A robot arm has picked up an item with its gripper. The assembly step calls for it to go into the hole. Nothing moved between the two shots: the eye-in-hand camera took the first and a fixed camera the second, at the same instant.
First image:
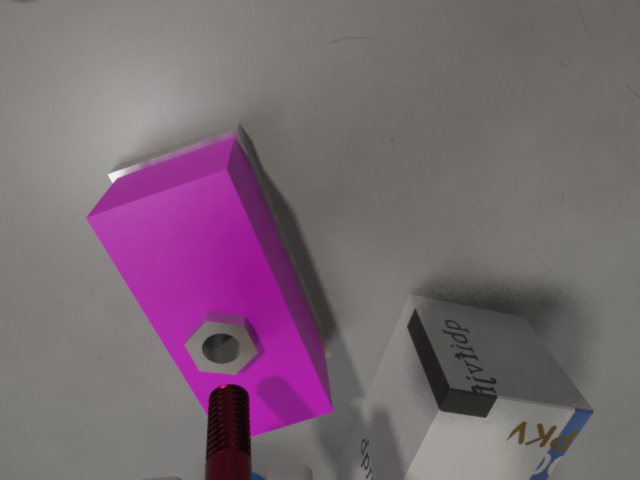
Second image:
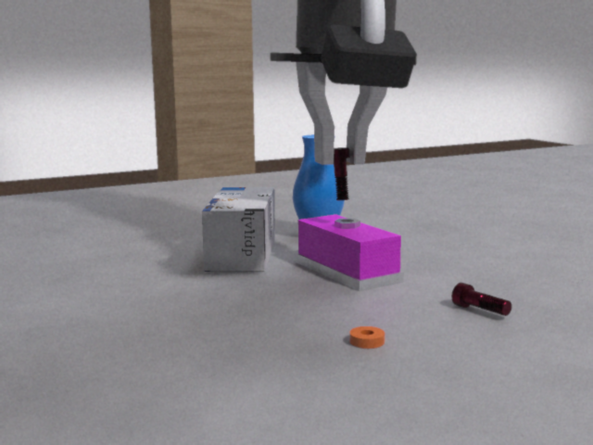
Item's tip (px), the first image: (229, 397)
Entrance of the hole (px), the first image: (221, 348)
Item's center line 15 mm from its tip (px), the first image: (228, 451)
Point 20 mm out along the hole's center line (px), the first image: (214, 404)
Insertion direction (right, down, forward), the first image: [-0.09, -0.46, 0.88]
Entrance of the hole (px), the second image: (347, 220)
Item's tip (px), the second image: (342, 199)
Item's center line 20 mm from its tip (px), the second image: (340, 173)
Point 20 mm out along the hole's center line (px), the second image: (347, 194)
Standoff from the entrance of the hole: 15.6 mm
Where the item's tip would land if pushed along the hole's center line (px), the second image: (342, 220)
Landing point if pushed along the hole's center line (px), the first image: (233, 354)

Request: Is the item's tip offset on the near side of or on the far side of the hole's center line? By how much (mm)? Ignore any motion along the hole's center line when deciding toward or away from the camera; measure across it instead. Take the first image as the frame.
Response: 1.6 mm to the far side

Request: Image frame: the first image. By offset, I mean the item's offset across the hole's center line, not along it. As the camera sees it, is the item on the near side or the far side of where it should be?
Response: the far side

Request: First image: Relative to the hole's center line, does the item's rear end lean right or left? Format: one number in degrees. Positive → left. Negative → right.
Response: -4

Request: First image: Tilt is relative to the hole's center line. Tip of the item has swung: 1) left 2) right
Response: 1

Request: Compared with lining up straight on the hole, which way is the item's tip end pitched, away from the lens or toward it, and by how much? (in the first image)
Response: Toward the lens, 4°

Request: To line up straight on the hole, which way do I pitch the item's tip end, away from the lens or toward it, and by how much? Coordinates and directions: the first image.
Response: Away from the lens, 4°

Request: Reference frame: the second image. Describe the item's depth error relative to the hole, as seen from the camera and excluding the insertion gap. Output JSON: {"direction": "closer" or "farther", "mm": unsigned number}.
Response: {"direction": "farther", "mm": 1.3}

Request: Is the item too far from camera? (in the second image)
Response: Yes
